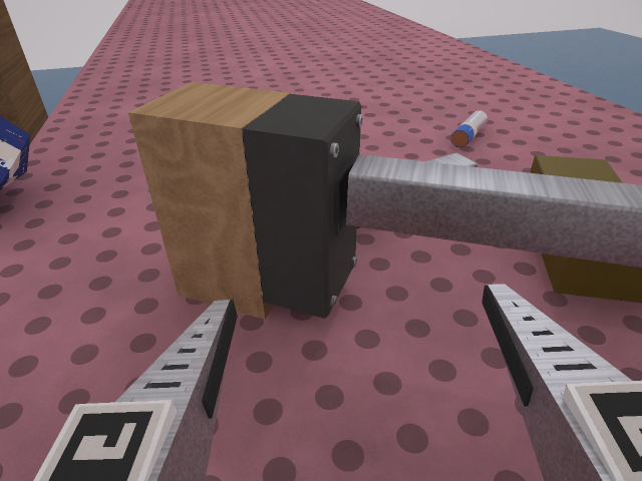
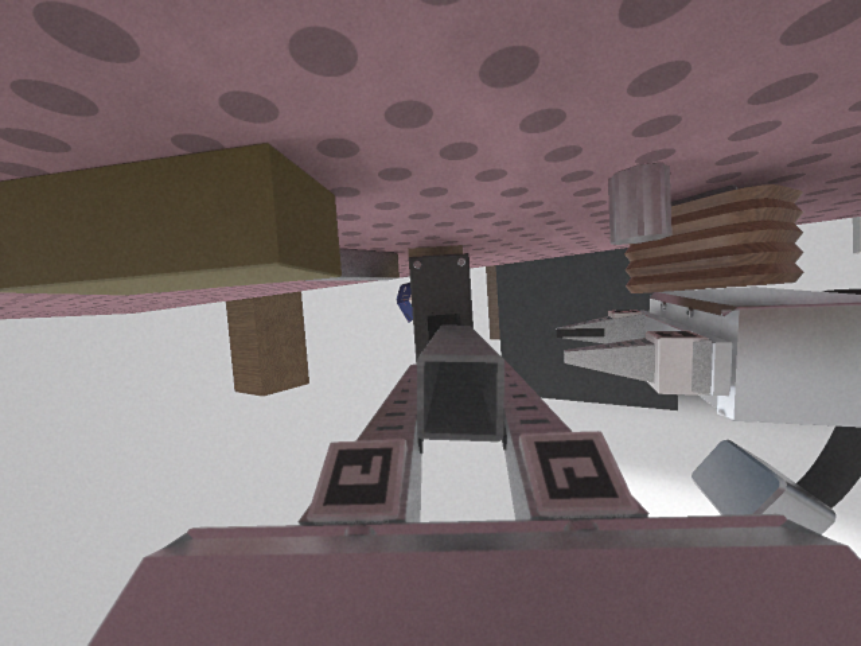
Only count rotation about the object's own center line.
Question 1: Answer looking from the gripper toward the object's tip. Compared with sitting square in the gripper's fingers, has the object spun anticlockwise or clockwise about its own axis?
clockwise
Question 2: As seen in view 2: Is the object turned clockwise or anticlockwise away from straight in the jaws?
clockwise
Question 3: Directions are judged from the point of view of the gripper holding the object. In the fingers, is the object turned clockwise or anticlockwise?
clockwise
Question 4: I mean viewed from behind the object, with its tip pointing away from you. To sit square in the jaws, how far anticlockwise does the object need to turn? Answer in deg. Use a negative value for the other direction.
4
